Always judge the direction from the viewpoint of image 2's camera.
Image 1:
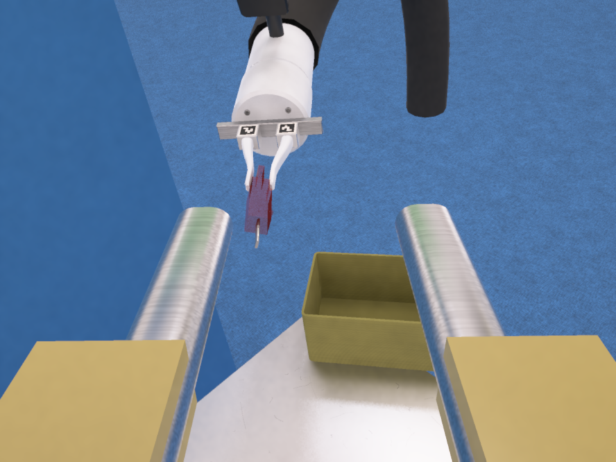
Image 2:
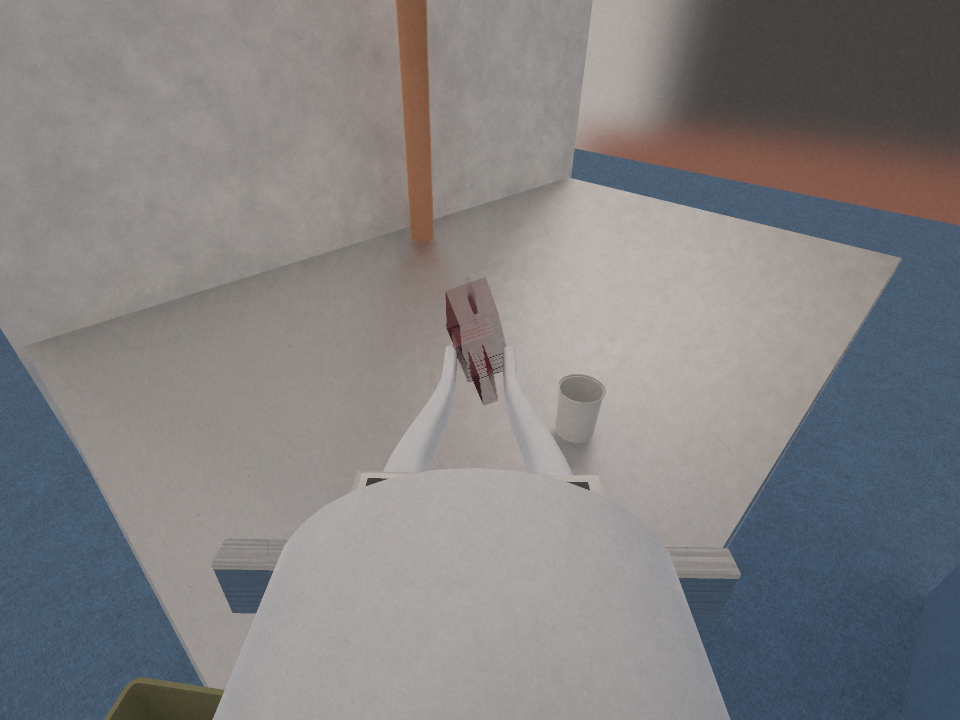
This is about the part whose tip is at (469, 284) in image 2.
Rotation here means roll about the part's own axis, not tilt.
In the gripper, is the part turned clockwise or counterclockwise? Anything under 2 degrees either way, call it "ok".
Counterclockwise

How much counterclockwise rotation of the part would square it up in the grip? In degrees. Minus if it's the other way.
-20
